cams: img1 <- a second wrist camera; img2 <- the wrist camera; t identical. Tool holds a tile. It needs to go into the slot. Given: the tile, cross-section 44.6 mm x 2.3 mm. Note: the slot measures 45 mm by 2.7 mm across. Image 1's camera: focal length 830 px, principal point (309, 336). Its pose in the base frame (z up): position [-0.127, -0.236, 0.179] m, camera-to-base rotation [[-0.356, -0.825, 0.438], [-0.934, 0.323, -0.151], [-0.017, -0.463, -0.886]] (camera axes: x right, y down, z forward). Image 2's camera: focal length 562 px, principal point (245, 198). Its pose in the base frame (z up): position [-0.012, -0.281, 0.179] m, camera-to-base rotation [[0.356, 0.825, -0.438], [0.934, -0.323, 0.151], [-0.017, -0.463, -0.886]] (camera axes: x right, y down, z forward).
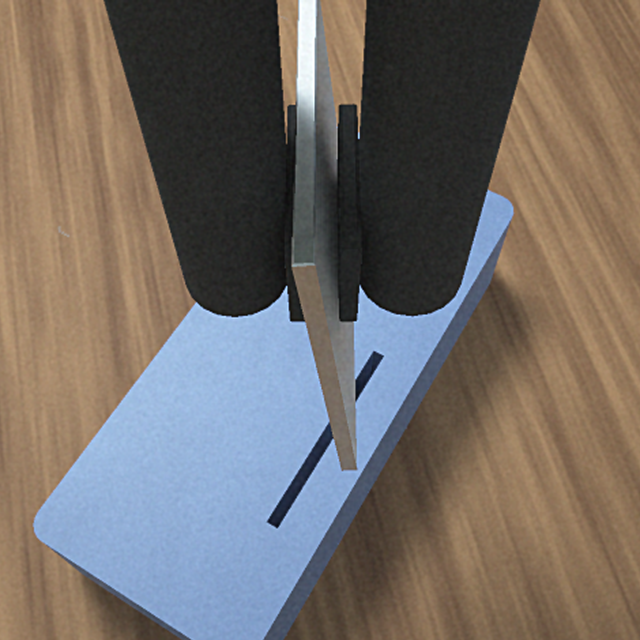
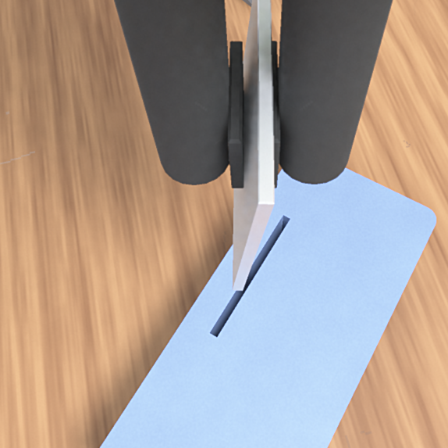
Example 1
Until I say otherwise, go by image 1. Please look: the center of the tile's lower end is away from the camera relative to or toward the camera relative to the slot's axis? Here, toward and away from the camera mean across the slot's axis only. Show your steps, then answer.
Image 1: leading end at (347, 342), slot at (328, 434)
Image 2: leading end at (238, 198), slot at (251, 273)
Let g be the gap along the axis, d the offset away from image 1's camera, and s the offset to the right in image 1
s ≈ 3.0 mm
In image 1 it looks 14.9 mm out along the axis: 0.36 g + 0.93 d - 0.02 s = 14.9
In image 2 it looks 17.7 mm out along the axis: 0.34 g - 0.94 d + 0.05 s = 17.7
Solving: g = 46.4 mm, d = -1.9 mm
Answer: Toward

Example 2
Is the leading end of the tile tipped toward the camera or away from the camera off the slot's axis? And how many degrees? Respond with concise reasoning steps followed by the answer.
If it were straight, the tile would be seen about 27° from end-on
It's seen about 32° from end-on
Its upper end leans 32 - 27 = 5° away from the camera, so its leading end points toward the camera
Answer: Toward, 5°

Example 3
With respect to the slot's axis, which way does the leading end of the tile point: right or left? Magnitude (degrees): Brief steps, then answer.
Leading end at (347, 342)
50 mm back along its center line: (306, 107)
If it were straight, that would be at (357, 131)
The difference has a component of 51.8 px left
At about 9.12 px/mm, that's 51.8 / 9.12 = 5.7 mm
Its upper end leans asin(5.7 / 50) = 7° that way, so its leading end points right
Answer: Right, 7°

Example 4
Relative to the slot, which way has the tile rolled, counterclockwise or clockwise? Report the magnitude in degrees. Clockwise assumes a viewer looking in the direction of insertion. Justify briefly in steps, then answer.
Across its leading end, its midline runs from (340, 342) to (354, 341)
Matched to the slot, that would run from (341, 339) to (353, 344)
So it's rolled about 31° counterclockwise
Answer: Counterclockwise, 31°
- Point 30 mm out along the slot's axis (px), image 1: (328, 375)
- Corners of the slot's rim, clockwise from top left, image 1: (373, 350), (384, 355), (277, 528), (266, 522)
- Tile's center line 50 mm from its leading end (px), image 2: (264, 75)
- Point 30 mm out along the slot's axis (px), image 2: (251, 233)
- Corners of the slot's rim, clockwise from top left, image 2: (283, 215), (290, 218), (217, 337), (209, 333)
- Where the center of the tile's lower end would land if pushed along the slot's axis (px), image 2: (242, 267)
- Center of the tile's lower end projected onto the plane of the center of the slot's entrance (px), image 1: (342, 442)
